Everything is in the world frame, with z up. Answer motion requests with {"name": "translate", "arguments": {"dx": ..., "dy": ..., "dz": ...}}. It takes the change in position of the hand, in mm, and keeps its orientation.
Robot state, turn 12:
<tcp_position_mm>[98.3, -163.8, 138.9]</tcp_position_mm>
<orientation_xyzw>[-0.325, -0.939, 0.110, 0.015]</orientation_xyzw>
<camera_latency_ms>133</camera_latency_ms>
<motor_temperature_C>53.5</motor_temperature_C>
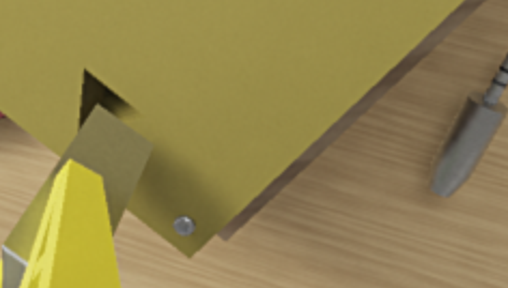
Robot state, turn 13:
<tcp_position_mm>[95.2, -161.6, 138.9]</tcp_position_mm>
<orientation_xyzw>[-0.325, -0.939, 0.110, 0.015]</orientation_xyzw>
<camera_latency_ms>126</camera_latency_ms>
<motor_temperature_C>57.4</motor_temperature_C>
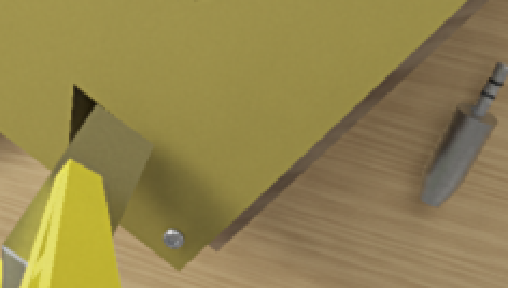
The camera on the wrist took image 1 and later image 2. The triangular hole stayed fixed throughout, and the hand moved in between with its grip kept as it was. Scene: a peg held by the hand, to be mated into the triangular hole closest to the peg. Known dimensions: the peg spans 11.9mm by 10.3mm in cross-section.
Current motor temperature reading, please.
57.4 C

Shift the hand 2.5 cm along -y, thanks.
{"name": "translate", "arguments": {"dx": 0.0, "dy": -25.0, "dz": 0.0}}
